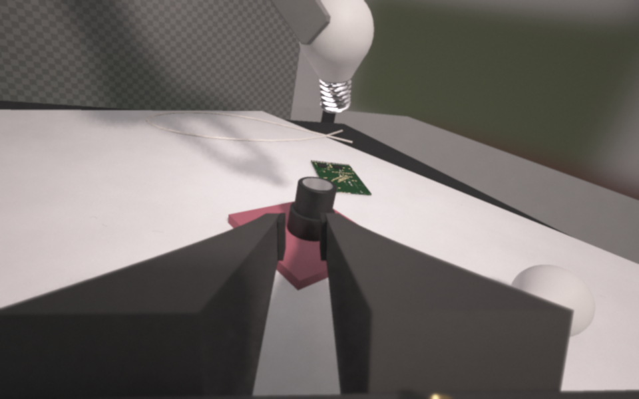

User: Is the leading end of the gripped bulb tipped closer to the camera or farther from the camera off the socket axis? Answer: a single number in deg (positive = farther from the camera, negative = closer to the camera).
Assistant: 18
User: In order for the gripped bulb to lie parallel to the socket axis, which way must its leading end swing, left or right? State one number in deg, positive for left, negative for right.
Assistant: 10
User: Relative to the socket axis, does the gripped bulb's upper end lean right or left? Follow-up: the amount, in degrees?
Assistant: 10° left
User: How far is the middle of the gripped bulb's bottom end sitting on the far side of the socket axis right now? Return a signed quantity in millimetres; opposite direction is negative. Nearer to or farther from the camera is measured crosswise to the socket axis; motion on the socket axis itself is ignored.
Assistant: -0.5
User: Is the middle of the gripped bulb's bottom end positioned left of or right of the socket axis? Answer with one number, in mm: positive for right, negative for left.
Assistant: 1.5
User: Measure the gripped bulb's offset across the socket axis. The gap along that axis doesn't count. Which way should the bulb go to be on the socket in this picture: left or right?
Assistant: left
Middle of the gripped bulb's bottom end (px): [335, 106]
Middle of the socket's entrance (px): [317, 183]
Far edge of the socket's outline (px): [318, 178]
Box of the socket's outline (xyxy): [302, 178, 332, 190]
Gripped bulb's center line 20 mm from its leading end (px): [335, 62]
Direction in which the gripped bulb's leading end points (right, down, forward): [0.03, 0.75, 0.67]
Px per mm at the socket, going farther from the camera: 0.7
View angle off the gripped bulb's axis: 64°
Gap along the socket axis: 39.3 mm
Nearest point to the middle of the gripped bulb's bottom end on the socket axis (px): [332, 105]
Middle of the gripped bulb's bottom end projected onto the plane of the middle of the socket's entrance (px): [320, 184]
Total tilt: 21°
